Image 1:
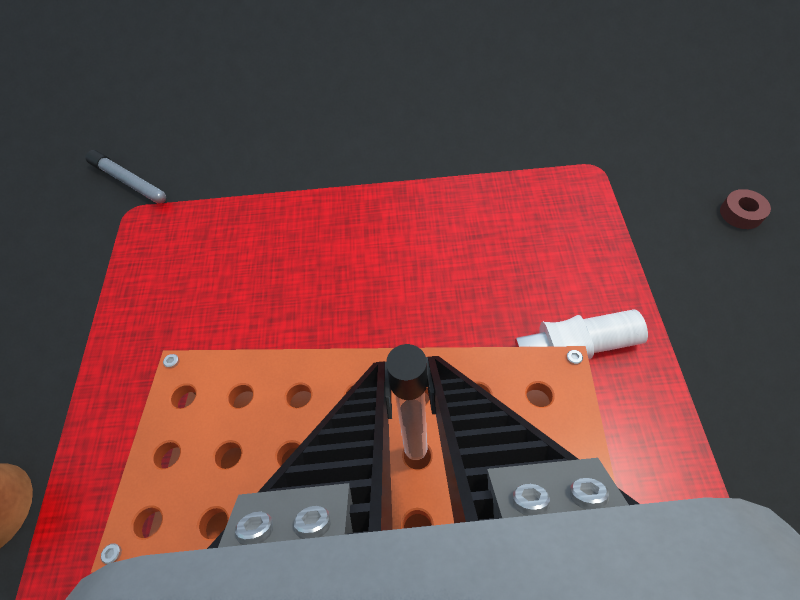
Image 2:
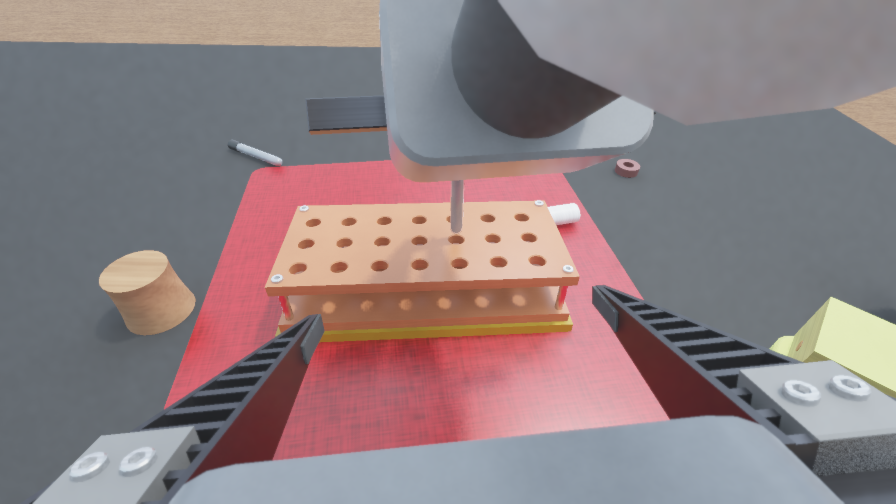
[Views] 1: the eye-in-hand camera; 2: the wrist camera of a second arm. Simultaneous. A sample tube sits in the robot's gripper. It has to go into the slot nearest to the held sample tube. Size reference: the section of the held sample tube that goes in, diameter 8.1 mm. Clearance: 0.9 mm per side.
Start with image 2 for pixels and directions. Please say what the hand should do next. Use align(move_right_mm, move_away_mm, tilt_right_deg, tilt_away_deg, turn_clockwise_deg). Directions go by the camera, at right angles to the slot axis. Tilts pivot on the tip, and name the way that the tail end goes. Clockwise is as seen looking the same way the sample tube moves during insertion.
align(0.3, 0.2, 0, 0, 0)
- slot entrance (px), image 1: [417, 455]
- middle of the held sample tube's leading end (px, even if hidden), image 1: [416, 451]
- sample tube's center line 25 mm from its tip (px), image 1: [413, 426]
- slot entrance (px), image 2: [456, 239]
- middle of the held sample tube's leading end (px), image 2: [456, 233]
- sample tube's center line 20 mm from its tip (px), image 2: [456, 205]
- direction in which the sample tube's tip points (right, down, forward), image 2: [-0.01, 0.79, 0.62]
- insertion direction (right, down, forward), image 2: [-0.02, 0.79, 0.62]
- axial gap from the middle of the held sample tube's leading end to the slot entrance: 0.50 cm
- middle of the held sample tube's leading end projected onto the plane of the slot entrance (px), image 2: [455, 239]
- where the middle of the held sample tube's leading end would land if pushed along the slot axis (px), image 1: [416, 455]
